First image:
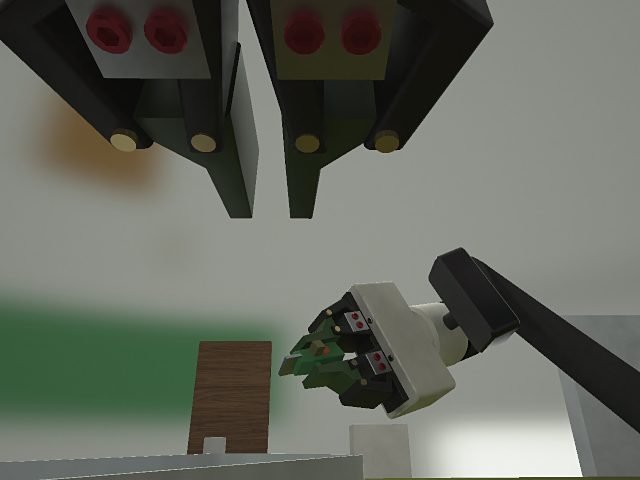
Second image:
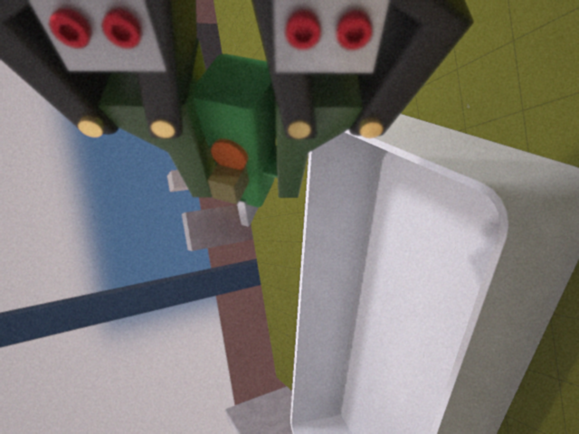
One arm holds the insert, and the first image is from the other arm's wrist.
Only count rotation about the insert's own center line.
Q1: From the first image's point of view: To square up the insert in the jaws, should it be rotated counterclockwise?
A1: No

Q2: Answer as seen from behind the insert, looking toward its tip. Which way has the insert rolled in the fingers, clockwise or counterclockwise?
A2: Clockwise

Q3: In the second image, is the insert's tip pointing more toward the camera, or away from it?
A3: Away
